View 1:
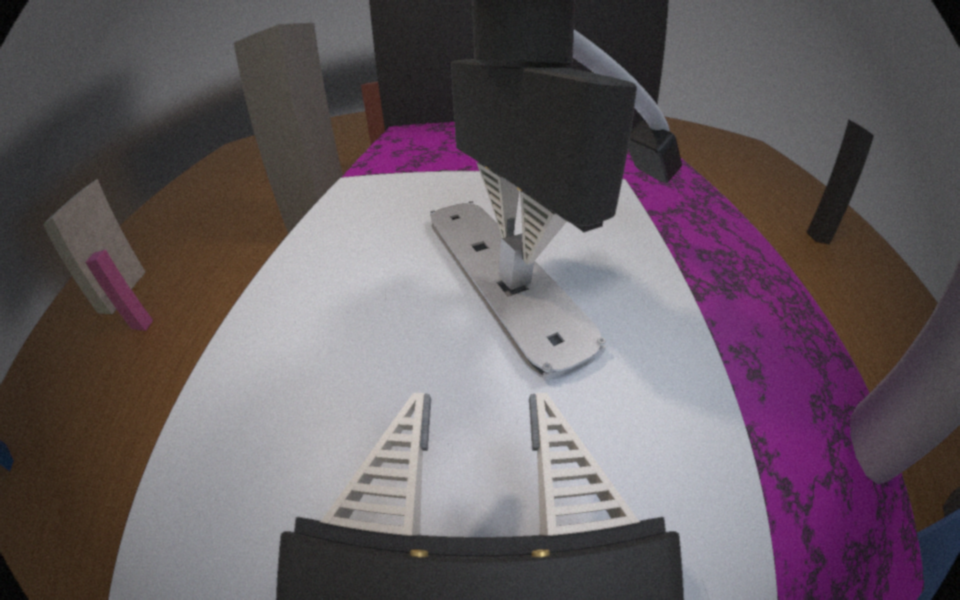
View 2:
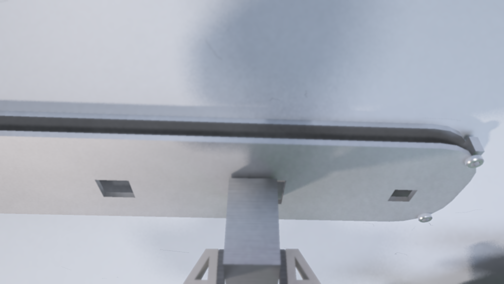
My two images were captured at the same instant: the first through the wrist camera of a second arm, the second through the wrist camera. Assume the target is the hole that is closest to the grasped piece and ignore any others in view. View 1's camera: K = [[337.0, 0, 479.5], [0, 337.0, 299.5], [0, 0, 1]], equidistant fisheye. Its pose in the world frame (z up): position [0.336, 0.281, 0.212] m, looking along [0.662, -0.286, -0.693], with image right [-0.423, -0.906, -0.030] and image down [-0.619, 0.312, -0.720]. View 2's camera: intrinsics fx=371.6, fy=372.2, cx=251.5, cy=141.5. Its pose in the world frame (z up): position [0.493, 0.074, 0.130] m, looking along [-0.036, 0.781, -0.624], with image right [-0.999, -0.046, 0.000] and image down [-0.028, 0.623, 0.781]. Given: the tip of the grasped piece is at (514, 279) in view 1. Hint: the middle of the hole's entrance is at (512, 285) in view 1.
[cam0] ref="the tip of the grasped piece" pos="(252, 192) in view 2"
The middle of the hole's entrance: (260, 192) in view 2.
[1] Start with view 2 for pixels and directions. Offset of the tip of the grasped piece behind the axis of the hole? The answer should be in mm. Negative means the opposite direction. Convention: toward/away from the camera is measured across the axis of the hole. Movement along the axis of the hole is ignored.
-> -3.5
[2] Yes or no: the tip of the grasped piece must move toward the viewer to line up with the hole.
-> no
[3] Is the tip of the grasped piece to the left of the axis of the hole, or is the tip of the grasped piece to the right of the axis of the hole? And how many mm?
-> left, 2.9 mm
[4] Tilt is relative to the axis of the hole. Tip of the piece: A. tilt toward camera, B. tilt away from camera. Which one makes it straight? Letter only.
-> A
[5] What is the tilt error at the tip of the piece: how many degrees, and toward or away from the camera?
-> 4° away from the camera
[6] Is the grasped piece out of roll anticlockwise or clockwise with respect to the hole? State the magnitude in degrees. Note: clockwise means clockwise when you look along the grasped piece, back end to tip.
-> anticlockwise, 3°
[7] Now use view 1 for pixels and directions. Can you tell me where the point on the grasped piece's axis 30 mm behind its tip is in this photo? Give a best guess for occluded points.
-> (518, 242)
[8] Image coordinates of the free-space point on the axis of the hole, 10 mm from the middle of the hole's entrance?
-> (513, 274)
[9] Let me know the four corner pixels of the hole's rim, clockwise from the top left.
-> (496, 282), (517, 275), (529, 289), (507, 297)
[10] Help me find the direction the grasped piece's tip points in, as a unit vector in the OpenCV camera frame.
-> [-0.03, 0.75, 0.66]
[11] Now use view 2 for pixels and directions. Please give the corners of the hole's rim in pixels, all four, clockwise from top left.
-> (238, 179), (286, 180), (281, 204), (237, 203)
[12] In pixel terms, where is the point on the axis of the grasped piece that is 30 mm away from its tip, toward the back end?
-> (251, 274)
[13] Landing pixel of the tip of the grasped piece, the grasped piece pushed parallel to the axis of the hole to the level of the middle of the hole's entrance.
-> (252, 187)
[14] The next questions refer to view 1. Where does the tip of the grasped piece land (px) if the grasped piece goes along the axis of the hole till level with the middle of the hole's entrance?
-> (514, 281)
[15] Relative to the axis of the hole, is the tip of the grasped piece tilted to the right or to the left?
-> left
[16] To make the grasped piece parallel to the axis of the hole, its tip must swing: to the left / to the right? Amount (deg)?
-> right, 3°
